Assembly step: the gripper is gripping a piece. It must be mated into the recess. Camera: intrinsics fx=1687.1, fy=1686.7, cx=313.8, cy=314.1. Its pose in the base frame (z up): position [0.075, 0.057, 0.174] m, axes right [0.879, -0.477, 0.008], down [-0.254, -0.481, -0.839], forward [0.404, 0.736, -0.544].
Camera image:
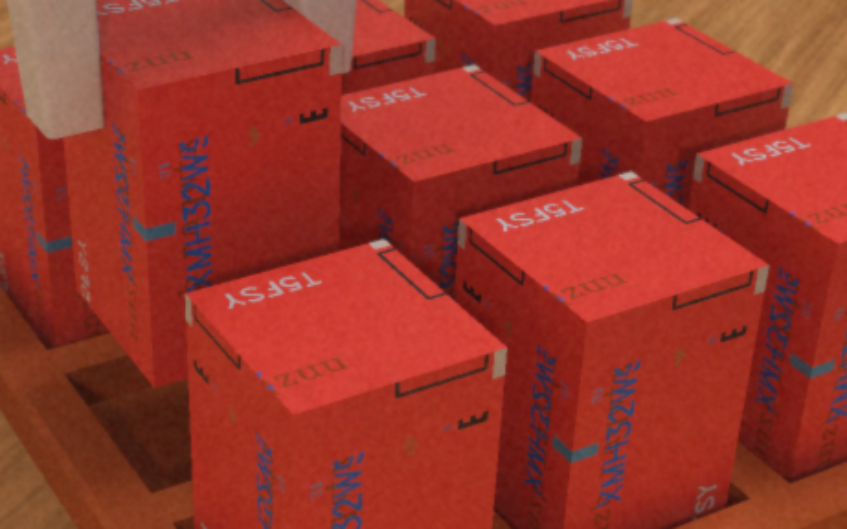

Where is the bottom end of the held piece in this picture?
[204, 311]

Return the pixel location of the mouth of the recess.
[207, 399]

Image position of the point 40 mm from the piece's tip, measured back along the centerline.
[196, 83]

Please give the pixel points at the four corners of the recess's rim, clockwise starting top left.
[63, 373], [255, 318], [357, 426], [151, 493]

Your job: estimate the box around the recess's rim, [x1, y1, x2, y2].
[63, 318, 357, 493]

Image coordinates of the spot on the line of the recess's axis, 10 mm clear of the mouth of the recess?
[205, 349]

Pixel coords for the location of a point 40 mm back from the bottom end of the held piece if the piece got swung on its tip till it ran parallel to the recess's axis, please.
[196, 83]

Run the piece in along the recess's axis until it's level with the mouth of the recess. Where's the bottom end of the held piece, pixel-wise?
[207, 395]

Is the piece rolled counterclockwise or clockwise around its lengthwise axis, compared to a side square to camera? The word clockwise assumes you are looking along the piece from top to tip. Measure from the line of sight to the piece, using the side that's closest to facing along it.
counterclockwise

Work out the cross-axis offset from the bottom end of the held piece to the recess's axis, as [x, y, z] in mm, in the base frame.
[-0.5, -1.0, 0.0]

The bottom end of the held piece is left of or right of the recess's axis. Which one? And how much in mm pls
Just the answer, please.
0.0 mm

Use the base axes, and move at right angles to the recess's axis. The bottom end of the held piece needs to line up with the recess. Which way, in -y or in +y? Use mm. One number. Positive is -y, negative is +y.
1.0

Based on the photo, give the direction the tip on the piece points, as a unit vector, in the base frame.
[0.00, 0.00, -1.00]

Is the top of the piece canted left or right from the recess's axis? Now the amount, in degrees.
0°

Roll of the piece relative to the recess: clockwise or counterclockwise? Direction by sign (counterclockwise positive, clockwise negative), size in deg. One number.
0

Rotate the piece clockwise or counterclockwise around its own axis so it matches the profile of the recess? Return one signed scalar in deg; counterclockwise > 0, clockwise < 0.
0
